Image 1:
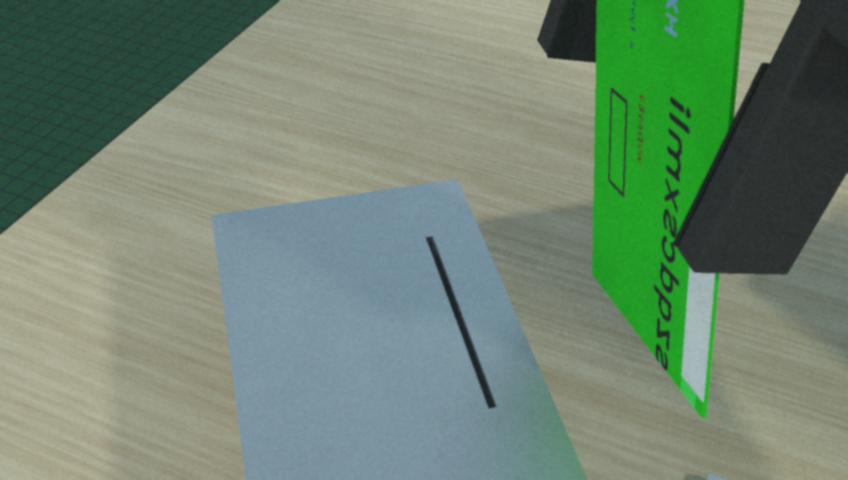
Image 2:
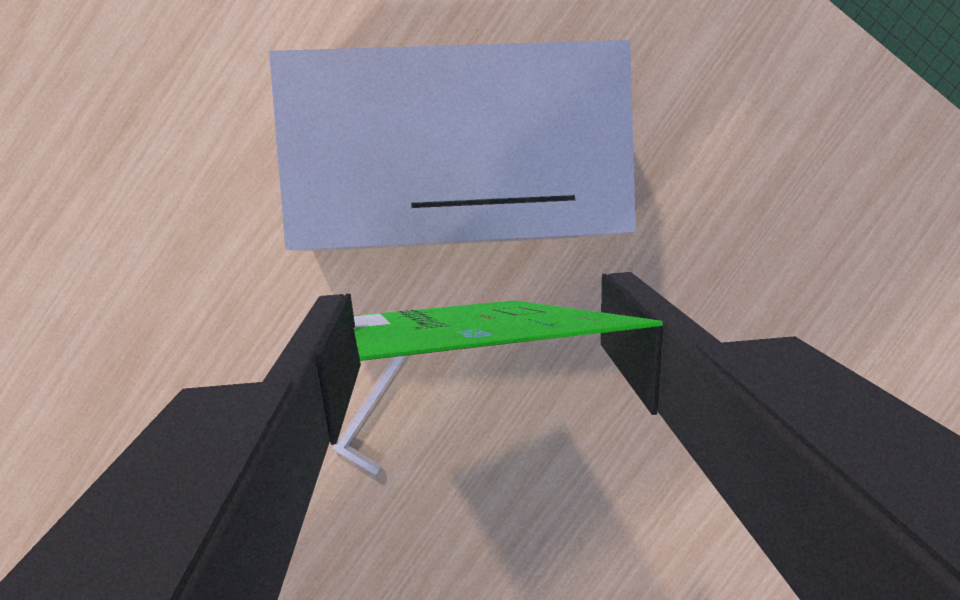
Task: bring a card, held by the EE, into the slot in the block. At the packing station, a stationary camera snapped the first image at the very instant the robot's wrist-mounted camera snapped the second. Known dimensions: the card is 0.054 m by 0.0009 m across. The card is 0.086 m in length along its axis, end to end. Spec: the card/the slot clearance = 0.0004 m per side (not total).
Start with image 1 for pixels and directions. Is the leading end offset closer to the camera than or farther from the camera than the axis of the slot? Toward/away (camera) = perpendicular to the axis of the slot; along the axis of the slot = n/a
closer
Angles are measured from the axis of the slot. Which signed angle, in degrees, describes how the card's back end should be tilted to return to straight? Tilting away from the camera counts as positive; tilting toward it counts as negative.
-10°
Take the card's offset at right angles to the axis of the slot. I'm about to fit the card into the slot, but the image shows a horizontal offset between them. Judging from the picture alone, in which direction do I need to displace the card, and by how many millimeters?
Left, 40 mm.
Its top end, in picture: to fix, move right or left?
right
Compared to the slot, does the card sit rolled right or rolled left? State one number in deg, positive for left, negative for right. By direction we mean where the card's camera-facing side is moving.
-1
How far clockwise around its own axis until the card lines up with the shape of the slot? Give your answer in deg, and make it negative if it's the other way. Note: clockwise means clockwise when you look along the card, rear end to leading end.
1
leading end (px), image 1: (643, 339)
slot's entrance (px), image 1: (458, 313)
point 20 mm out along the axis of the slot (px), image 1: (460, 246)
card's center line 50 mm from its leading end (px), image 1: (654, 119)
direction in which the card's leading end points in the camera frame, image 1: [0.07, 0.86, 0.50]
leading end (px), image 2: (435, 309)
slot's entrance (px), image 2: (494, 201)
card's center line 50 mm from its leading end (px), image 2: (472, 321)
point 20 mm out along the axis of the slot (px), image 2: (500, 194)
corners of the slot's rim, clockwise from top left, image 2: (413, 202), (573, 195), (573, 200), (413, 207)
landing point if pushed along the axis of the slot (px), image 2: (436, 307)
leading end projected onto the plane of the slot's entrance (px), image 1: (639, 356)
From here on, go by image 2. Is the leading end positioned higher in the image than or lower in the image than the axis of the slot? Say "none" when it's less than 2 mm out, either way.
lower
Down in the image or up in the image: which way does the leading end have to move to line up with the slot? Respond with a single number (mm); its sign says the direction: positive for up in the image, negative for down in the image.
35
